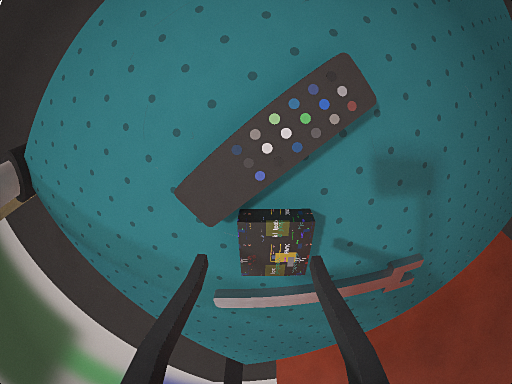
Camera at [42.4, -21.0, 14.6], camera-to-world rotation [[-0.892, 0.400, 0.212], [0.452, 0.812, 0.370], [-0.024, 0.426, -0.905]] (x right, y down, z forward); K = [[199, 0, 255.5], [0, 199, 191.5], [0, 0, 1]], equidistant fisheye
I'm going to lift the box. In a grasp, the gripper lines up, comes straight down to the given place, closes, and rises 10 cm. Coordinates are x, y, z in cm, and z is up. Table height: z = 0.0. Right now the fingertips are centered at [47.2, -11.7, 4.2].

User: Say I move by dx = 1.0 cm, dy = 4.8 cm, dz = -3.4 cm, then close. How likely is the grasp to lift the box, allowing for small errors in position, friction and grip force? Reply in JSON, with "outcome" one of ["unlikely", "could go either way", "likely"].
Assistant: {"outcome": "unlikely"}
